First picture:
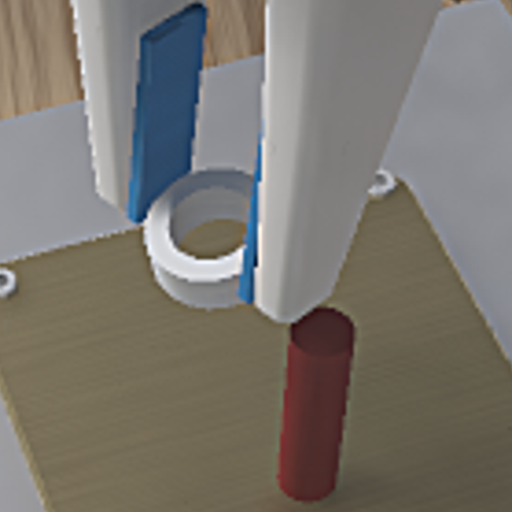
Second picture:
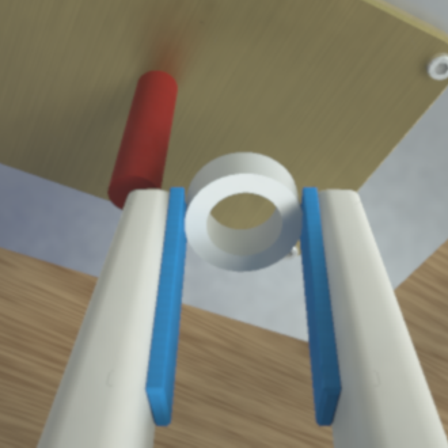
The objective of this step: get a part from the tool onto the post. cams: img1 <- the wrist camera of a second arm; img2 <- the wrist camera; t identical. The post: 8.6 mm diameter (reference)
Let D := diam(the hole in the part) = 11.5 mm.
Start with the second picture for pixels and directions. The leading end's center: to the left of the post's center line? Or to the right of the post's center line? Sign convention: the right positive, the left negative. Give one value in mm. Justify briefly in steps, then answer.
Leading end at (242, 200), post at (133, 194)
Gap along the axis ≈ 1.9 mm
Pushed straight on, it lands at (242, 192)
Its miss has a component of 107.5 px to the right
Scale that way ≈ 6.14 px/mm
Offset = 107.5 / 6.14 = 17.5 mm
Final answer: 17.5
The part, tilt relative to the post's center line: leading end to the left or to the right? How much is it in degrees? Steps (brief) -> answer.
Leading end at (242, 200)
10 mm back along its center line: (245, 238)
If it were straight, that would be at (242, 248)
The difference has a component of 1.6 px to the right
At about 6.84 px/mm, that's 1.6 / 6.84 = 0.2 mm
Its back end leans asin(0.2 / 10) = 1° that way, so its leading end points to the left
Final answer: 1 degree left
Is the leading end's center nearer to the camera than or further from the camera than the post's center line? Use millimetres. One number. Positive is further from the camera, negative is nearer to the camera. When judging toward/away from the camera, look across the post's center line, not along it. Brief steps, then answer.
The second picture: leading end at (242, 200), post at (133, 194)
The first picture: leading end at (219, 254), post at (322, 331)
Let g be the gap along the axis, d the offset away from the second picture's camera, and s the offset to the right in the second picture
s ≈ 17.5 mm
In the second picture it looks -2.4 mm out along the axis: 0.71 g + 0.7 d - 0.09 s = -2.4
In the first picture it looks -14.7 mm across the axis (right is positive): 0.7 d - 0.72 s = -14.7
Solving: g = 1.8 mm, d = -3.0 mm
Final answer: -3.0
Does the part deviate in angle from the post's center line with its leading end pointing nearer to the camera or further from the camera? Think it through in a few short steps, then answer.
If it were straight, the part would be seen about 44° from end-on
It's seen about 33° from end-on
Its back end leans 44 - 33 = 11° nearer to the camera, so its leading end points further from the camera
Final answer: further
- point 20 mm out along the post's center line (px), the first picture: (333, 224)
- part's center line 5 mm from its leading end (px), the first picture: (213, 231)
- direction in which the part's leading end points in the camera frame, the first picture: [0.20, 0.46, 0.87]
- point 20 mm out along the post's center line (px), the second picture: (111, 298)
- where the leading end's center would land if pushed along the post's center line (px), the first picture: (218, 263)
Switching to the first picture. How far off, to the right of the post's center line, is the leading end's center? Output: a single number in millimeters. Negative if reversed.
-14.2
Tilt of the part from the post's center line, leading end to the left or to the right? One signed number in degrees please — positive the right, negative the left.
9
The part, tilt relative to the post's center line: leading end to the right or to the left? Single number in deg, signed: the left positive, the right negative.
-9
